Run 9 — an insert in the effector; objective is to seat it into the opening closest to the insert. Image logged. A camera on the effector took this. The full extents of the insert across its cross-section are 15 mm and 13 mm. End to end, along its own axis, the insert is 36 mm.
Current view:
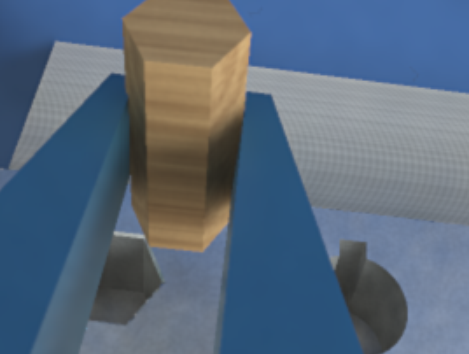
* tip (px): [182, 210]
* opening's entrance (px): [107, 275]
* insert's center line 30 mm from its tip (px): [185, 64]
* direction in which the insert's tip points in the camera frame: [-0.09, 0.73, 0.68]
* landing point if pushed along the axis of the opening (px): [179, 261]
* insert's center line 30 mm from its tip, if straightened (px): [191, 70]
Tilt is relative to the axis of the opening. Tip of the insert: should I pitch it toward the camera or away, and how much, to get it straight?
Away, 2°
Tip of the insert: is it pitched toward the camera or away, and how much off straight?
Toward, 2°
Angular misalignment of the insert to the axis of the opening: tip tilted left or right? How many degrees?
right, 1 deg
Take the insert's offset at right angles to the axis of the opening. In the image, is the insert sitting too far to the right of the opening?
Yes
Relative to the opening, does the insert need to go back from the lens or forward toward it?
Forward toward the lens, 1.8 mm.
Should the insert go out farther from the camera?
No
